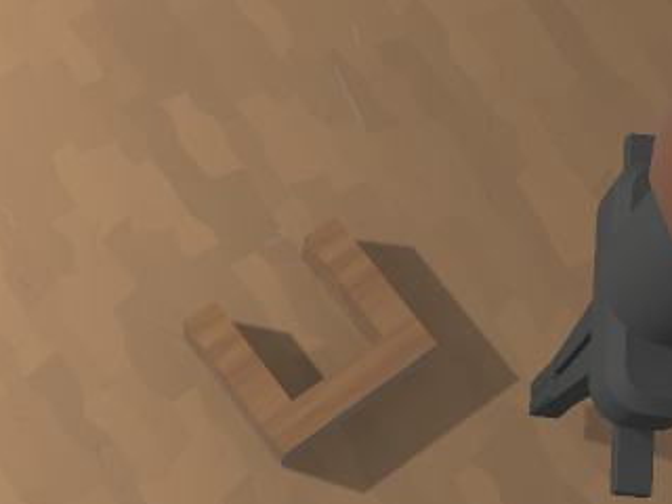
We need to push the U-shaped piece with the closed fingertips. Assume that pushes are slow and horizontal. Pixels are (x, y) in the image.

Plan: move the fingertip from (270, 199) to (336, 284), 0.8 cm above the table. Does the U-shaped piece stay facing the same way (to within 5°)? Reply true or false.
false
